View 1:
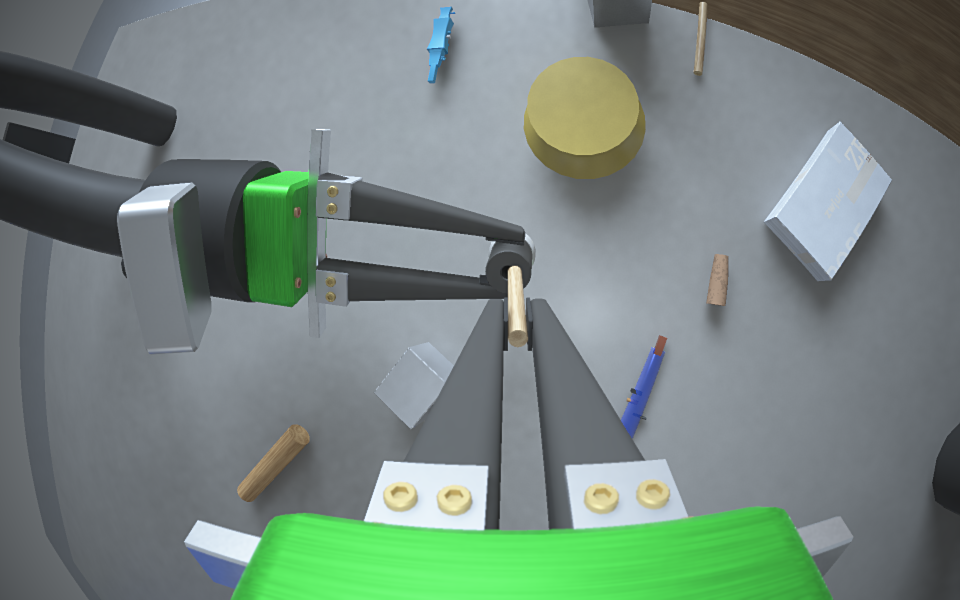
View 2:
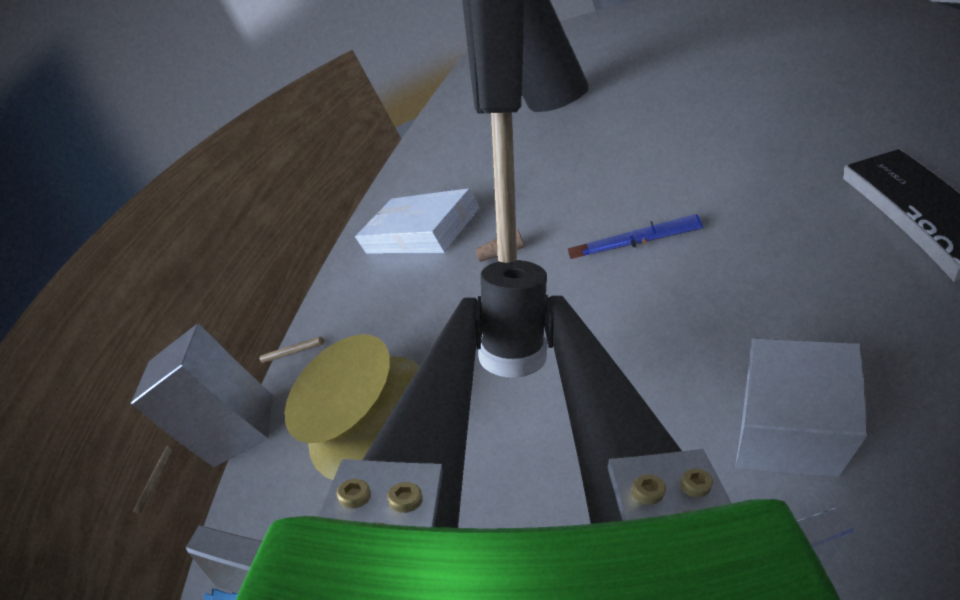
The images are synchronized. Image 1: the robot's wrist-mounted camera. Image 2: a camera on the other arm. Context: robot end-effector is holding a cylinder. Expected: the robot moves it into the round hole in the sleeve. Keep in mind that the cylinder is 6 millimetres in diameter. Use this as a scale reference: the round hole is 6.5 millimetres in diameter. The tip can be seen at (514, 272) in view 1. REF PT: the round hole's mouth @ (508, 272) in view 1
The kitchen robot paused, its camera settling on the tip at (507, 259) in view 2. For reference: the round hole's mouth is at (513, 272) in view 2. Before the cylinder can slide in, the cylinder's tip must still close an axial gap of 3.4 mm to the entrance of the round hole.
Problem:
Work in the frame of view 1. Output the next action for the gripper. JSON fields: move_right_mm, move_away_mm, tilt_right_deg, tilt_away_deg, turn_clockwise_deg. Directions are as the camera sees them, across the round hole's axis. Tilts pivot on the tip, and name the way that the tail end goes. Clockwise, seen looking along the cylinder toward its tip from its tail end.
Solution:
{"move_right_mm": -2.8, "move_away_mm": 1.9, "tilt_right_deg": -4, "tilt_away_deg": 2, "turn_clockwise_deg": 0}
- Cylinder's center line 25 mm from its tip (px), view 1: (515, 293)
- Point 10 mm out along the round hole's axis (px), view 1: (506, 280)
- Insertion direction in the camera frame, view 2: [0.02, 0.87, 0.49]
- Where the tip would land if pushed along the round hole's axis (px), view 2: (507, 269)
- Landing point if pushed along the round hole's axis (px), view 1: (515, 269)
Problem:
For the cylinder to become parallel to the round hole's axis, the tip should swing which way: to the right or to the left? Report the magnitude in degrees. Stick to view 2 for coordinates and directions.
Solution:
2 degrees left
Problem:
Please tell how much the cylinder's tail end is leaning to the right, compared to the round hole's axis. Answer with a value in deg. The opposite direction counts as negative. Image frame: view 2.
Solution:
-2
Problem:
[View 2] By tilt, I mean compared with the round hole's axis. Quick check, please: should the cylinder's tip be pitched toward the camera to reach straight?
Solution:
No
